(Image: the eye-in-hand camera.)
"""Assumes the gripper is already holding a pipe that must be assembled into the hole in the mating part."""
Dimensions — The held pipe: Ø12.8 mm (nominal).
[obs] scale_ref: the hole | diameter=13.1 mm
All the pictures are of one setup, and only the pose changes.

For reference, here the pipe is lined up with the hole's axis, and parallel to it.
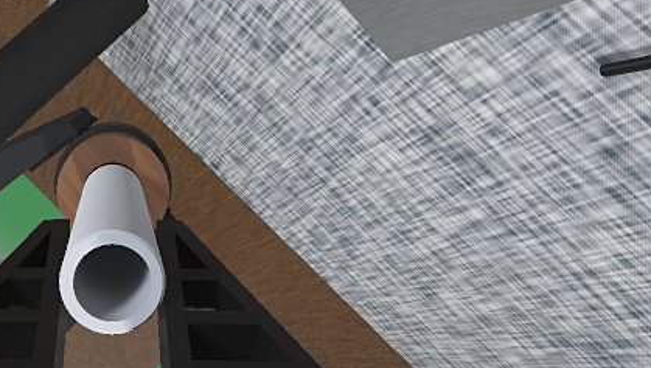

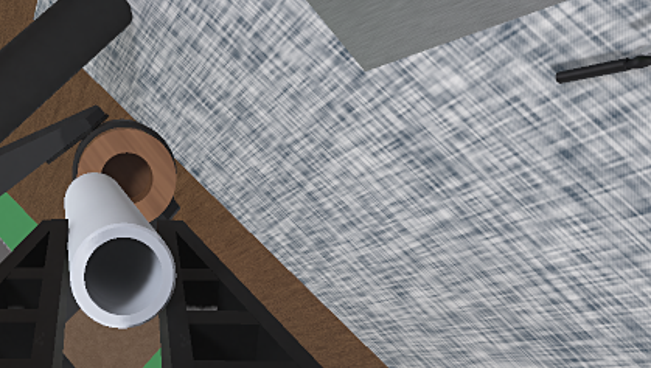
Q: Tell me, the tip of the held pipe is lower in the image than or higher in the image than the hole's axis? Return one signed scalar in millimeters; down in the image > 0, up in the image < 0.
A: +2.2

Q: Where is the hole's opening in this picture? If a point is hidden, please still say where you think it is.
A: [126, 178]

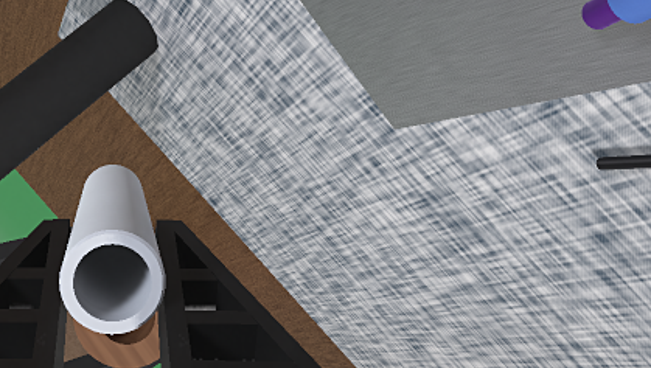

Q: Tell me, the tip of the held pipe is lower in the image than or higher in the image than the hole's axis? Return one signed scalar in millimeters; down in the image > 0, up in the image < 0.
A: -29.7

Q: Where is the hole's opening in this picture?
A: [126, 316]

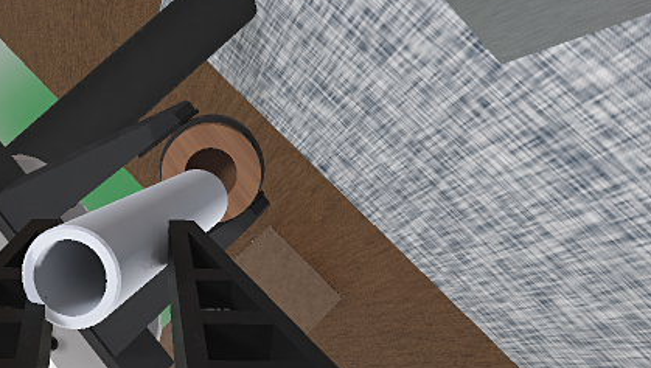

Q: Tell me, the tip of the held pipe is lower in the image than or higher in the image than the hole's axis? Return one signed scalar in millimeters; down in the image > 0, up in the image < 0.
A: +2.1

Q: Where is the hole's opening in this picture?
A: [210, 173]

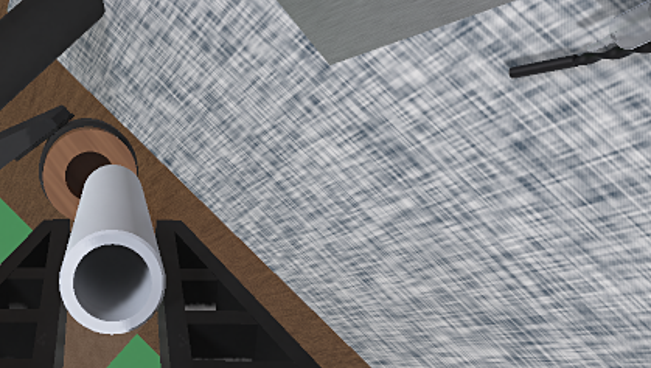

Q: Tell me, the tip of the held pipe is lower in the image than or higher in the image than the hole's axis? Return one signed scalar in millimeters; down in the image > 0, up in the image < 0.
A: -0.6

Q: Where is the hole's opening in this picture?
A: [90, 176]

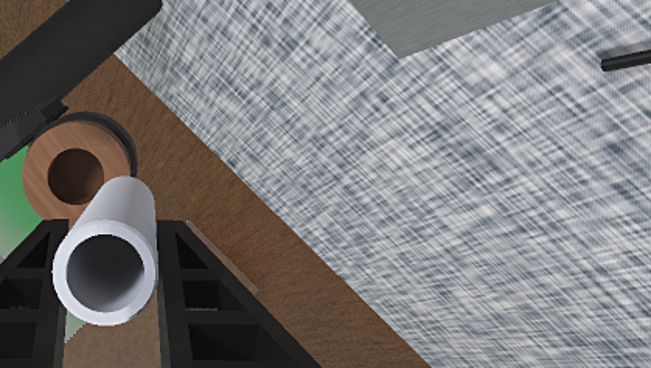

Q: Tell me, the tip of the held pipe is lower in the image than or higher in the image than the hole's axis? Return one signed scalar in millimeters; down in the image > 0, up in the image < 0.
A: +4.9

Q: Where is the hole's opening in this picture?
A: [75, 176]
